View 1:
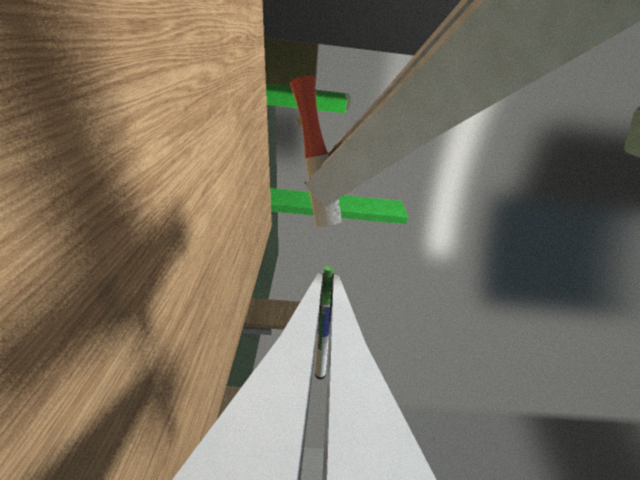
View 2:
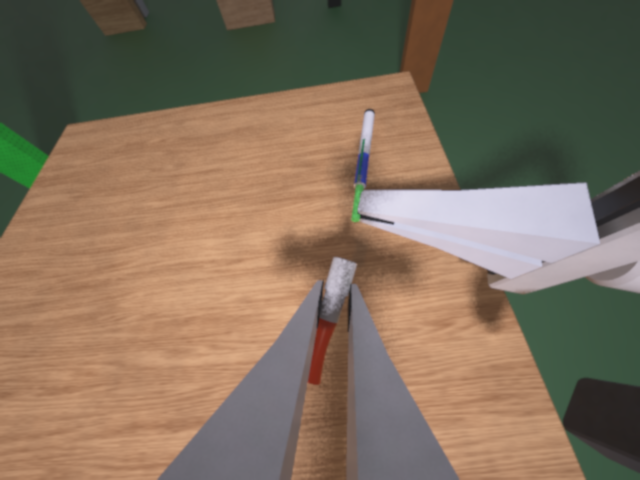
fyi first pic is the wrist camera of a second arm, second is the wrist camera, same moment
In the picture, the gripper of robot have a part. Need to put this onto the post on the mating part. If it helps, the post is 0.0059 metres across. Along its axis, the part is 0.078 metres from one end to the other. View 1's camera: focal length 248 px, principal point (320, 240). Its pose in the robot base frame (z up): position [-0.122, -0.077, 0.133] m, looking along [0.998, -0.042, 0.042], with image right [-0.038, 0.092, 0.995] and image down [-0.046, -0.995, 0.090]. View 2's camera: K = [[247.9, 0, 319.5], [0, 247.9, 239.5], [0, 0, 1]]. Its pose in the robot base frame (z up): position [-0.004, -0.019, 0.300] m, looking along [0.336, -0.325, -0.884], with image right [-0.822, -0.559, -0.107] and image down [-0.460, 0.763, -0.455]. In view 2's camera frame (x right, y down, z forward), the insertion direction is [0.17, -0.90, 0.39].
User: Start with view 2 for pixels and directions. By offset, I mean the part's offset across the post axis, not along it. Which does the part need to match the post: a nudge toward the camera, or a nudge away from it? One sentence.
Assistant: It needs a nudge toward the camera.

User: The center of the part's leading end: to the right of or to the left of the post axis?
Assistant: left

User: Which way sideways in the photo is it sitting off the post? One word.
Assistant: left

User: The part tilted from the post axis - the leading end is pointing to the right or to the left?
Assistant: right

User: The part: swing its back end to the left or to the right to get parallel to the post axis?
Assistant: right

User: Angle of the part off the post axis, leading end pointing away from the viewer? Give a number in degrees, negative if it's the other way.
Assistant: -14.5

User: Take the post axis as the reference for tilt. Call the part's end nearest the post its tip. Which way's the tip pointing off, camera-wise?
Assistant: Toward the camera.

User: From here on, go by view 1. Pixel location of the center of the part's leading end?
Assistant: (328, 223)

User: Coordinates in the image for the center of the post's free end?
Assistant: (328, 268)

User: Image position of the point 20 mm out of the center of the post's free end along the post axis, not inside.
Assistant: (330, 241)

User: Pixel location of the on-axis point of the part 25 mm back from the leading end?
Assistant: (321, 182)

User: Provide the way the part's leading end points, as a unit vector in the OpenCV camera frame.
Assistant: [0.19, 0.94, 0.29]

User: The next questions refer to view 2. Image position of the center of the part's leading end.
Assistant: (345, 260)

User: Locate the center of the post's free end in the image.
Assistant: (355, 219)

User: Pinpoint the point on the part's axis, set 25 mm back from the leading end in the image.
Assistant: (334, 296)

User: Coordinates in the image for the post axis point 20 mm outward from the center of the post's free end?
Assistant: (351, 245)

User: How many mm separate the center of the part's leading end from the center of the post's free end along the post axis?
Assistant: 30.8 mm

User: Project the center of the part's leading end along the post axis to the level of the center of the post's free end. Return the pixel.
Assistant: (350, 220)

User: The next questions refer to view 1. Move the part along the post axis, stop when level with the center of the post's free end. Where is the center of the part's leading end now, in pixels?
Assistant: (325, 265)

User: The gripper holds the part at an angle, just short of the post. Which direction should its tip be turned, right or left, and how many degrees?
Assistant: Left, 14.4 degrees

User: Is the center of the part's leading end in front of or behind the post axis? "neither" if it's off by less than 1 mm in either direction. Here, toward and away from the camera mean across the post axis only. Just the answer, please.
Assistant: behind
